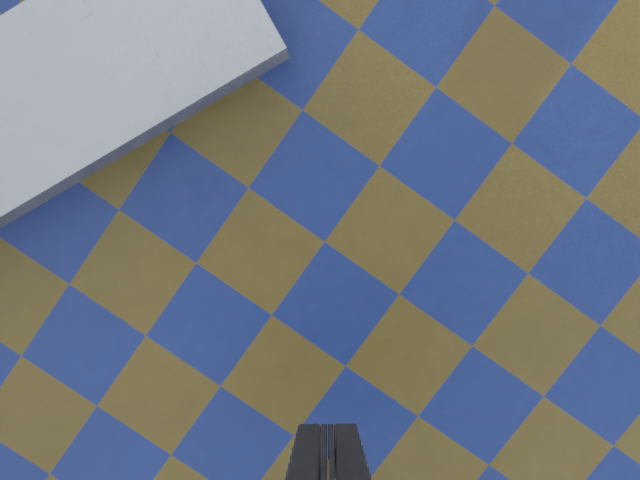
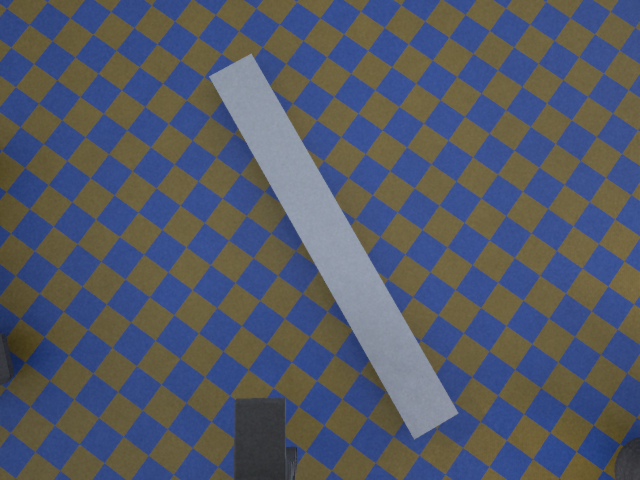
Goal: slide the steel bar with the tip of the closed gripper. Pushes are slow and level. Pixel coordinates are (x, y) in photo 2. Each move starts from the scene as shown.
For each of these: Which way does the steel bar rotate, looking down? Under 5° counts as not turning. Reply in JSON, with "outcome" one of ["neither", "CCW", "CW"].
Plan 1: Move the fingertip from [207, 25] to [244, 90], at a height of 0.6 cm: {"outcome": "neither"}
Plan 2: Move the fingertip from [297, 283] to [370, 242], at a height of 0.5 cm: {"outcome": "CCW"}
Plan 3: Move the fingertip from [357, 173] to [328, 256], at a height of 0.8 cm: {"outcome": "neither"}
